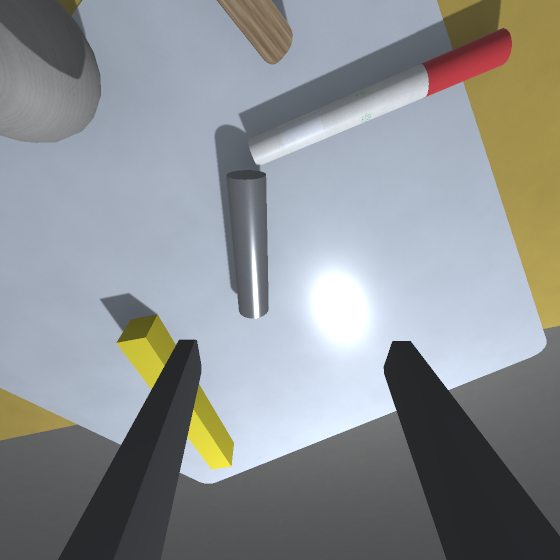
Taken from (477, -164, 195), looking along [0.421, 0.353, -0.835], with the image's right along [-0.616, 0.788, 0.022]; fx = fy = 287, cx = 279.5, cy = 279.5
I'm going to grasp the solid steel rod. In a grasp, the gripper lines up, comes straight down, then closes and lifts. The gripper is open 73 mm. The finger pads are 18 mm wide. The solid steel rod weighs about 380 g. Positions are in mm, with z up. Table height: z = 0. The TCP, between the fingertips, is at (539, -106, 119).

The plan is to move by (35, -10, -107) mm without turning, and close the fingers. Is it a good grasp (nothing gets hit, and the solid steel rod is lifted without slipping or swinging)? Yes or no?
Yes

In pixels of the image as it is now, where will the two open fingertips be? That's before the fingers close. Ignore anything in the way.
(194, 262) and (293, 264)

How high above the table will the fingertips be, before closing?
12 mm

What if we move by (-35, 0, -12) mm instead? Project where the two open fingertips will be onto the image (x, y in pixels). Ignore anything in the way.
(254, 274) and (449, 277)

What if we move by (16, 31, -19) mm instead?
(245, 368) and (389, 368)

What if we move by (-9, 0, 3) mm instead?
(209, 346) and (409, 347)

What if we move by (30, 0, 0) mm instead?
(164, 393) and (333, 392)
